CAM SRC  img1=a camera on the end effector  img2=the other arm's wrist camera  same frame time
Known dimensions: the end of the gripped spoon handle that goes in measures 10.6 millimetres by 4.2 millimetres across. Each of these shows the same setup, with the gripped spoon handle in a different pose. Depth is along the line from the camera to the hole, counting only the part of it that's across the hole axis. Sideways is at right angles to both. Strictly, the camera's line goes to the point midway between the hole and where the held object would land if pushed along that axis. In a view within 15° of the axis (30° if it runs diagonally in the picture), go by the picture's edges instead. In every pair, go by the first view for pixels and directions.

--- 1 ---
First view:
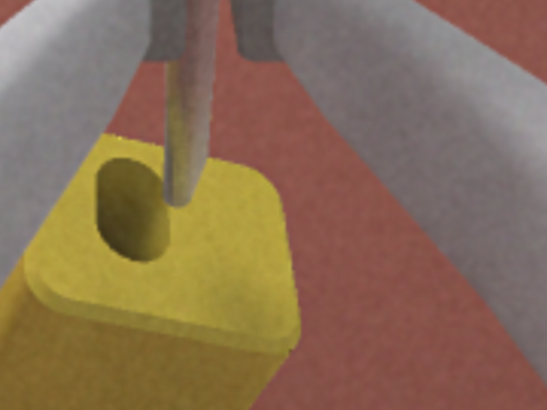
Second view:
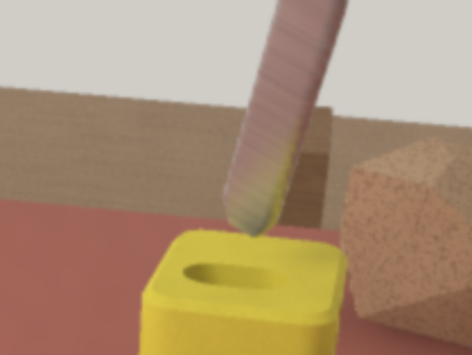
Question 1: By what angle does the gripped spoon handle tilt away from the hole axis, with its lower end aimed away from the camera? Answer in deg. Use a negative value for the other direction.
20.3
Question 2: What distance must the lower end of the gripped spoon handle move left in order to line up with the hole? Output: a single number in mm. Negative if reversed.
5
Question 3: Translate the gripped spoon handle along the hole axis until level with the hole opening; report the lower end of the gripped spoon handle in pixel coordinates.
(167, 217)

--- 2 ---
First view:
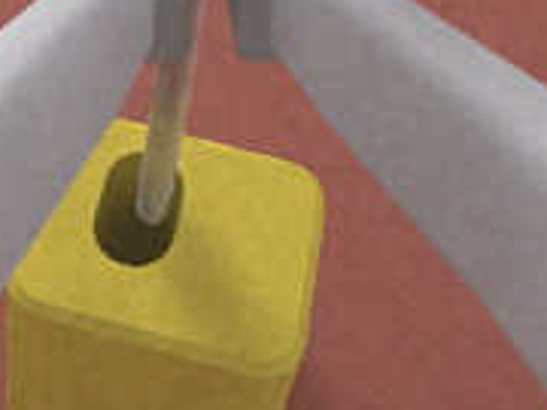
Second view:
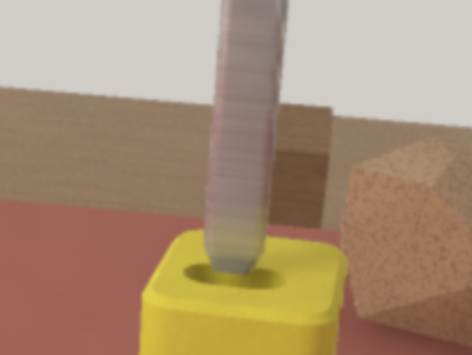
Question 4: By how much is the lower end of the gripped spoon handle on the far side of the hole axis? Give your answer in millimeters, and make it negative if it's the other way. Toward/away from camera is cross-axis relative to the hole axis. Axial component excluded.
1
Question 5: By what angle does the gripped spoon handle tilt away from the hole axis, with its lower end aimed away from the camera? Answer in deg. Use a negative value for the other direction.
-0.2
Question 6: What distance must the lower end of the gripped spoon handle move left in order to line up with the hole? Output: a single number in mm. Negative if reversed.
2
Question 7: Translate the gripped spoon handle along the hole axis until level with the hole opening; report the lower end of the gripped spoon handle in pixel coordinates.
(154, 205)

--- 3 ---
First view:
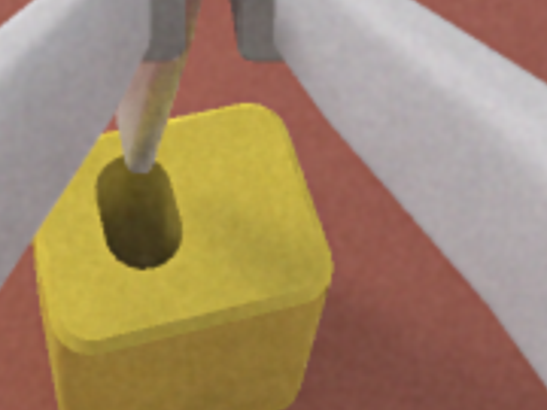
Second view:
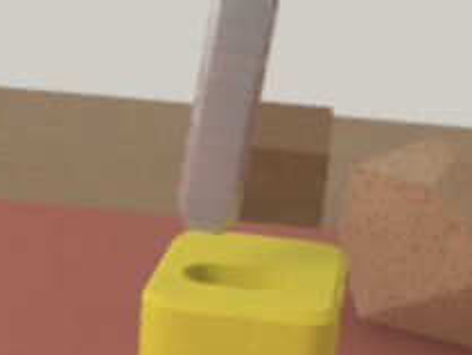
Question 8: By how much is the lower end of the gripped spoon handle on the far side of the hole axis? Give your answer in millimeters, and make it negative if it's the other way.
6
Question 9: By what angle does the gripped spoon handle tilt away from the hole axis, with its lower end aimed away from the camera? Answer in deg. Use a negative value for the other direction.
3.8
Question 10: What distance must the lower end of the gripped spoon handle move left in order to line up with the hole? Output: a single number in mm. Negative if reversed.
-1
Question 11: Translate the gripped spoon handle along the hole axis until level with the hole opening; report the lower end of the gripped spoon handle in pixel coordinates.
(131, 172)

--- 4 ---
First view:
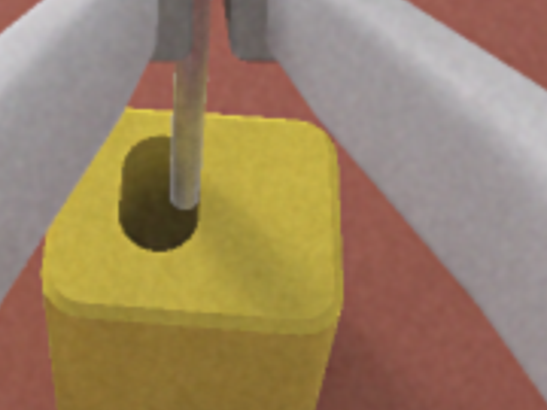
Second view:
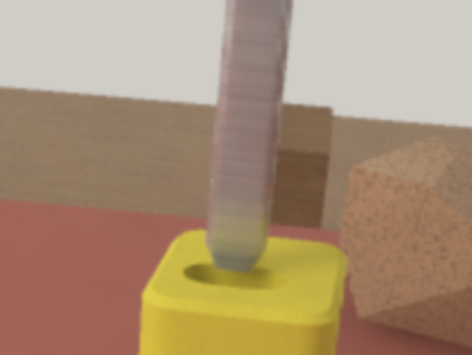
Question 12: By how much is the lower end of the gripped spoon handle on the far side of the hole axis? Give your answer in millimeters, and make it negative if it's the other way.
1
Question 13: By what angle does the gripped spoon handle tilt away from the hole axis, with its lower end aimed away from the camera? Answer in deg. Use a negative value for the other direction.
0.4
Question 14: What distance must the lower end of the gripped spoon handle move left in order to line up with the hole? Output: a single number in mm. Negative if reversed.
4
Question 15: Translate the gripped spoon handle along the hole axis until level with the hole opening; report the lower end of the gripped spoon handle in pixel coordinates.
(184, 188)

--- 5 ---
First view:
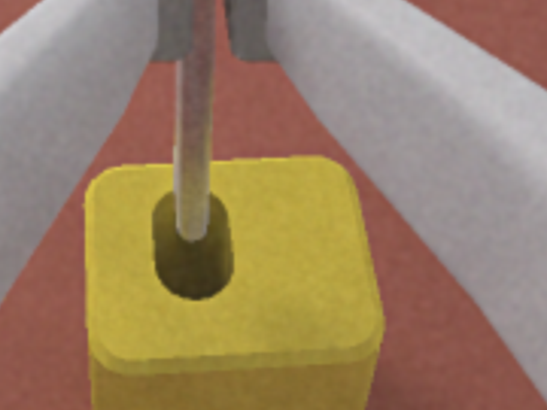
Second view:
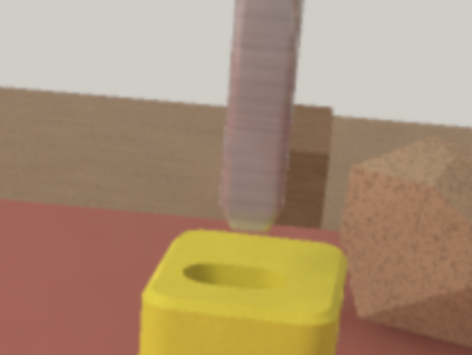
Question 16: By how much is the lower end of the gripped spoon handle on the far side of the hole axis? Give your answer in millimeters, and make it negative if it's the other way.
-2
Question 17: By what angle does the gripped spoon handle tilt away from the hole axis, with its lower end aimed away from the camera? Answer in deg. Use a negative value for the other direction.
-0.3
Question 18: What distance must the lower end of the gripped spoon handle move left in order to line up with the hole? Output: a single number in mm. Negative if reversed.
-1
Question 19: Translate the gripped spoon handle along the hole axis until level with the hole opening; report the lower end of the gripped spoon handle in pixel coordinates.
(188, 252)

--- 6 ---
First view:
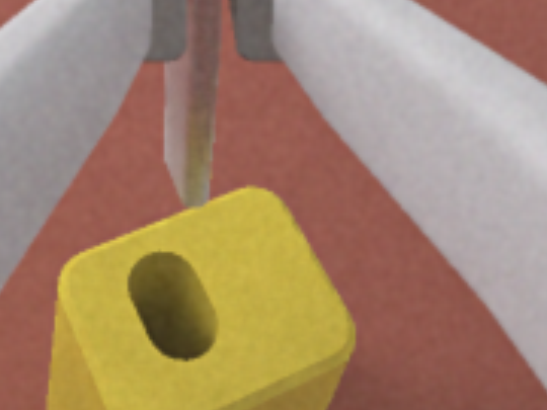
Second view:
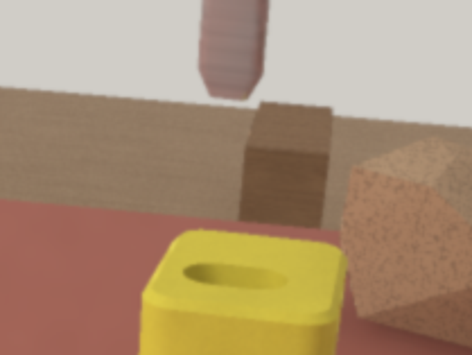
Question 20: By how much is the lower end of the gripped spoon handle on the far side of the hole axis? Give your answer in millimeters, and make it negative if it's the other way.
3
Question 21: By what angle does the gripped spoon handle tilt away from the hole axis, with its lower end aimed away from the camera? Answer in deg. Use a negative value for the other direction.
3.7
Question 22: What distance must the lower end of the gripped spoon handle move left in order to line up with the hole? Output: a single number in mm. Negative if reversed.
-2
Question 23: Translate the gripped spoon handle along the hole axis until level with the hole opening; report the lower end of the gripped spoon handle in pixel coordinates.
(165, 282)
